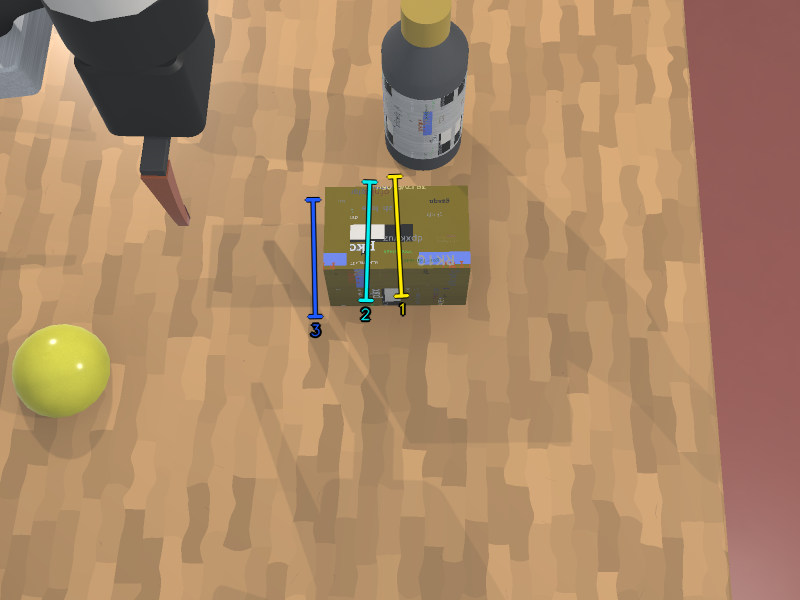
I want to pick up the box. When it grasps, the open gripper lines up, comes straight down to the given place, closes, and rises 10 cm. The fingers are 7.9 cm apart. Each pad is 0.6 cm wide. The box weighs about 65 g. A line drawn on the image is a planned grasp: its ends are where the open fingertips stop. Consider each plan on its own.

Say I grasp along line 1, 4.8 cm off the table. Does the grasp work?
Yes

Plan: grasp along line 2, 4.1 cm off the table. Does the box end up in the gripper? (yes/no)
yes
